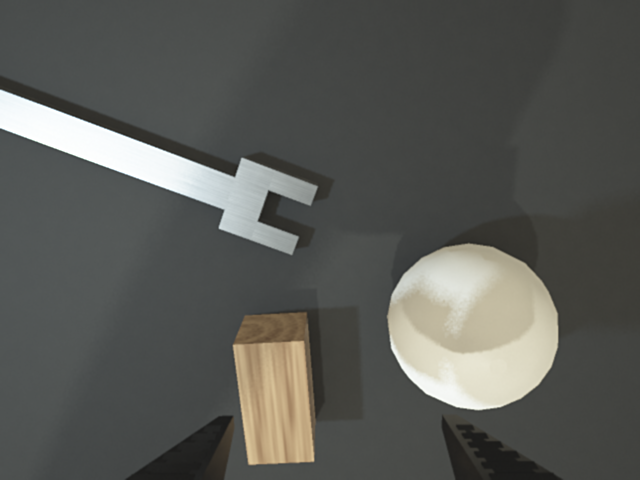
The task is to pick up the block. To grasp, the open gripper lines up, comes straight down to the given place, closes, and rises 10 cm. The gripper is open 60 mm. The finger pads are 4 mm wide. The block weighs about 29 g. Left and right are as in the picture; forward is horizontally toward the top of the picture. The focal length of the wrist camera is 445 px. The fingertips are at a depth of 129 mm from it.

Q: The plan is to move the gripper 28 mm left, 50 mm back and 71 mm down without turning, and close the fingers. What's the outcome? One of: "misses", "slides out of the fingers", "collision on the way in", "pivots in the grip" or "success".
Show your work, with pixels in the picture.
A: Open fingertips: (209, 412) and (336, 412)
Their height above the table: 12 mm
Way in: clear.
The fingers overlap it by 16 mm from their tips.
Width at the pads: 28 mm
Once gripped, the pads press on it head-on.
Weight: about 29 g
Center of mass: (278, 386), 15 mm horizontally from the middle of where it's gripped
The pads can hold that.
Answer: success

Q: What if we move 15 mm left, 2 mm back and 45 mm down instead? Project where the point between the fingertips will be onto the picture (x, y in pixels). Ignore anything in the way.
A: (295, 350)

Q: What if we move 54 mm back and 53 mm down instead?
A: (333, 447)

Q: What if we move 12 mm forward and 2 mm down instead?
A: (337, 379)

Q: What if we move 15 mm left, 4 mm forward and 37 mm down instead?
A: (294, 345)

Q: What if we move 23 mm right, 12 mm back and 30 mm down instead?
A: (399, 394)

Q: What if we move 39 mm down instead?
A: (334, 352)

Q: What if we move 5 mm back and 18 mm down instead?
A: (335, 398)
